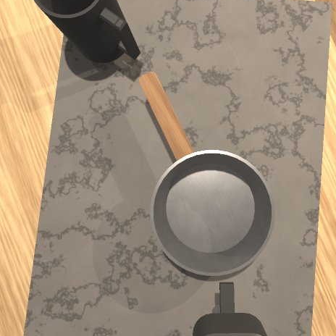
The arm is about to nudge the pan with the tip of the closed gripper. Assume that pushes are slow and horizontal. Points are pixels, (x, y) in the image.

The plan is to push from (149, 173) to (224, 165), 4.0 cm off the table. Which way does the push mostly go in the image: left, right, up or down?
right

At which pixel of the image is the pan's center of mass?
(208, 203)

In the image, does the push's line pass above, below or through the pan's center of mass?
Above it

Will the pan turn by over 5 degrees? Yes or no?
Yes
